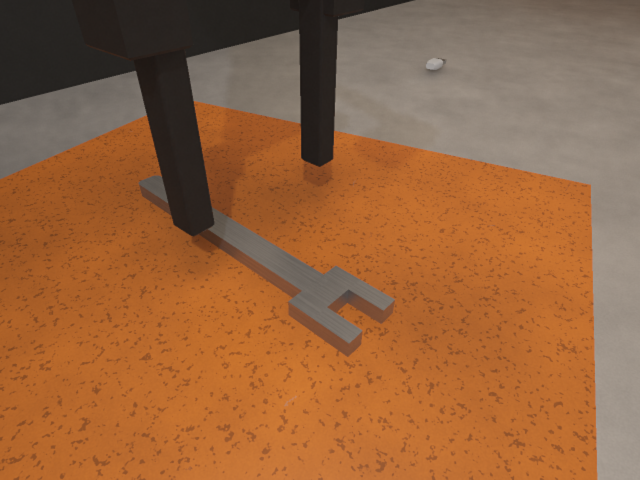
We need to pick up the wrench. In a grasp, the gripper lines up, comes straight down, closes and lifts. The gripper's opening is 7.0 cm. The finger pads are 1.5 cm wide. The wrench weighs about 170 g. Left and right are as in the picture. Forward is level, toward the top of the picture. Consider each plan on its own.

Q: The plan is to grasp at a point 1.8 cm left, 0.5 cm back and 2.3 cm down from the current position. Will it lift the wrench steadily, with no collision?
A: Yes

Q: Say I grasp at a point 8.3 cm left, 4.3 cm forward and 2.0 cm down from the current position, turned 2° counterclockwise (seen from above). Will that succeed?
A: No

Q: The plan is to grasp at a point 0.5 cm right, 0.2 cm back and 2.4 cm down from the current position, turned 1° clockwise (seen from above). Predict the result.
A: It's held firmly, and lifts cleanly.

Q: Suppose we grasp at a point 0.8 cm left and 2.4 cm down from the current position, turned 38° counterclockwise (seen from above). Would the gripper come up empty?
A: No
